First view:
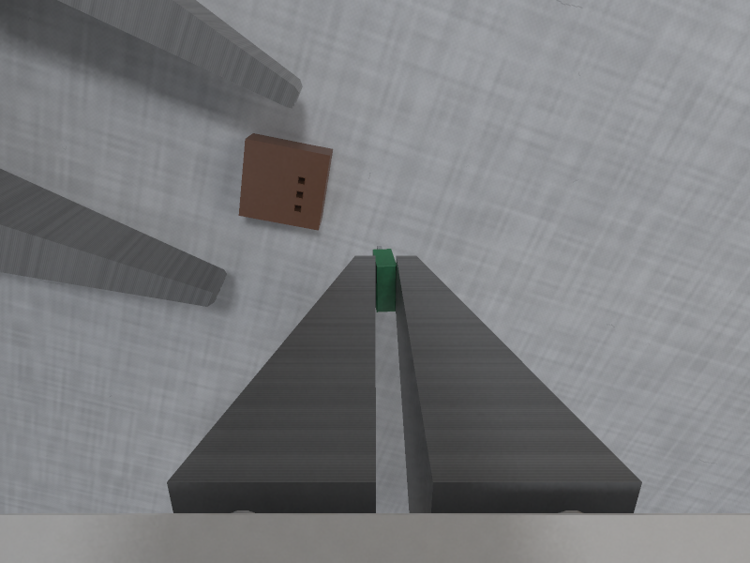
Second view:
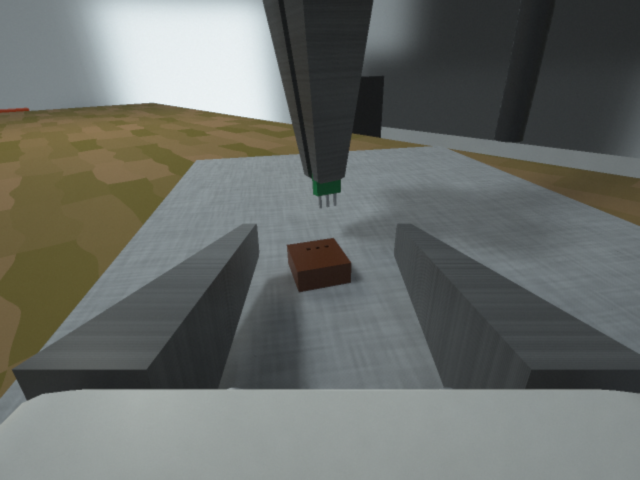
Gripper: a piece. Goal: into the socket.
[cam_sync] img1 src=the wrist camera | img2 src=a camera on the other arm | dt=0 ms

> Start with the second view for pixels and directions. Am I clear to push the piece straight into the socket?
Not yet. Swing the piece's tail end 6° nearer to the camera, pivoting on its tip. Turn it 11° clockwise, as seen from its tail end. Shift the piece 6.3 mm to the left and 34.4 mm nearer to the camera. Then guide it straight in.
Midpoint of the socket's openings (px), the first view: [299, 195]
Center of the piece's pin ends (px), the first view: [379, 261]
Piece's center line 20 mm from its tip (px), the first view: [385, 286]
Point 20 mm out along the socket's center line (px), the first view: [290, 212]
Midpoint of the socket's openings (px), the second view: [317, 247]
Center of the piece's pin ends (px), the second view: [327, 206]
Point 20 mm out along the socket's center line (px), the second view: [316, 213]
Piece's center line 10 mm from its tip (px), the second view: [327, 190]
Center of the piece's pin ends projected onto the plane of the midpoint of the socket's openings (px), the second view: [328, 221]
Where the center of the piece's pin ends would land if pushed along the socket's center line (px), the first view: [379, 250]
